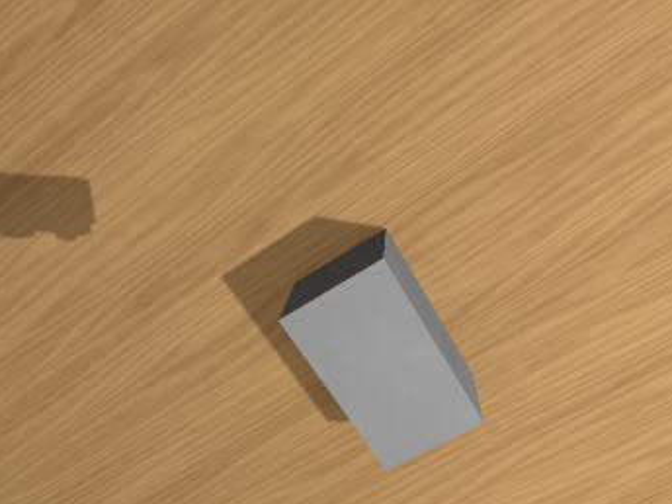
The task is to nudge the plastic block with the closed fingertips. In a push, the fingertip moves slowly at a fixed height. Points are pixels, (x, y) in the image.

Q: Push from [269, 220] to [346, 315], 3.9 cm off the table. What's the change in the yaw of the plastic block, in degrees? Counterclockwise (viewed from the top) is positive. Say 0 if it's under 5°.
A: 0
